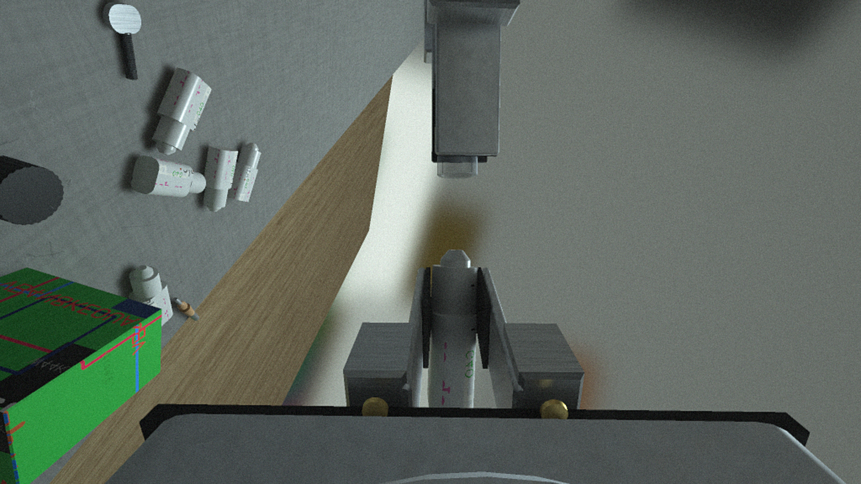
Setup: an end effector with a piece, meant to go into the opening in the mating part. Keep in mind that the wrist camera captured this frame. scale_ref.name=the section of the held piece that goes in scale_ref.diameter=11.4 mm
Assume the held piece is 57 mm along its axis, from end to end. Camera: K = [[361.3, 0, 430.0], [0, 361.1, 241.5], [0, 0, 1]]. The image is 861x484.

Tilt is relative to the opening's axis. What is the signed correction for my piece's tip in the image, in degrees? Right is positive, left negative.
-3°
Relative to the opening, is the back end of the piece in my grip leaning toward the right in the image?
No
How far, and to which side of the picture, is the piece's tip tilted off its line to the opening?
3° to the right
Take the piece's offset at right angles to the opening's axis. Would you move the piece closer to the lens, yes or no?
No
